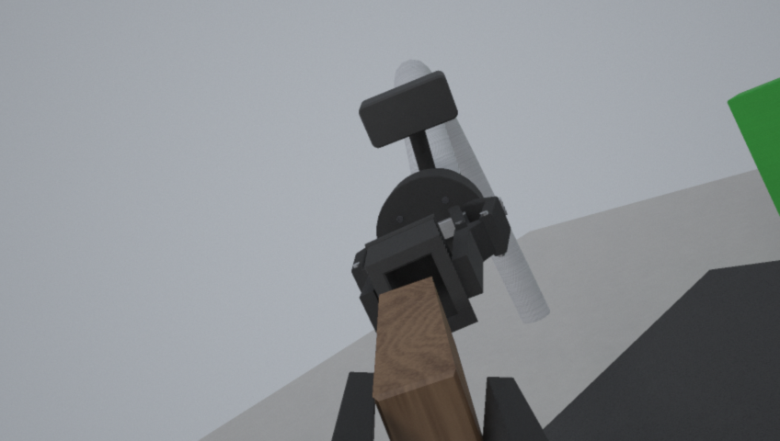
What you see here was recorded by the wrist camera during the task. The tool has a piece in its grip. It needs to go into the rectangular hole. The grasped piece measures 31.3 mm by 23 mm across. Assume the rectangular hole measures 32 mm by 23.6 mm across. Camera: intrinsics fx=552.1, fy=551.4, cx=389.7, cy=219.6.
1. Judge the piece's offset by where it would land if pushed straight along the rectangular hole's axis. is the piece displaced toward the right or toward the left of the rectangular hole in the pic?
toward the left
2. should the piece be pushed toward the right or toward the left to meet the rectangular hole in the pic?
toward the right
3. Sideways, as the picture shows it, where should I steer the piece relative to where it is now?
Further right
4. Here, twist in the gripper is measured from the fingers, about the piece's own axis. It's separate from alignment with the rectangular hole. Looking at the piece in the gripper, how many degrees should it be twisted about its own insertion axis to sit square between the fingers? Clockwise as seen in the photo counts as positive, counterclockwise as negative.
22°
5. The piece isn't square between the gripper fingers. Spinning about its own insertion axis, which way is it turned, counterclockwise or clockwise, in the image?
counterclockwise
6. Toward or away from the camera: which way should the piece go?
Toward the camera
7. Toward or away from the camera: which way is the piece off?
Away from the camera
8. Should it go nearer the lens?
Yes
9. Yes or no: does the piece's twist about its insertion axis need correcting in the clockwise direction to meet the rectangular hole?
No
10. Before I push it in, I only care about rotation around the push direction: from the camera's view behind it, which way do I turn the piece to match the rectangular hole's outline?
Counterclockwise
